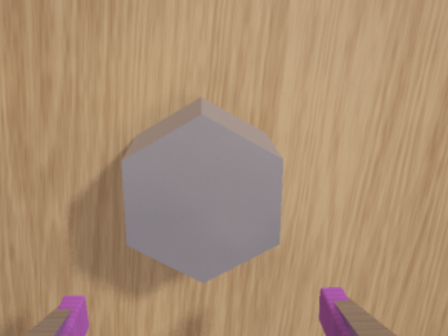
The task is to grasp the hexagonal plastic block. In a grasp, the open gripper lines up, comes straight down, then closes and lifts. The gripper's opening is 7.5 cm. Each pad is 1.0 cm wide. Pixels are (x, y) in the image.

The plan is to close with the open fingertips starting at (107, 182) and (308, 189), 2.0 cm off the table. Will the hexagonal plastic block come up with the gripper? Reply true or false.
true
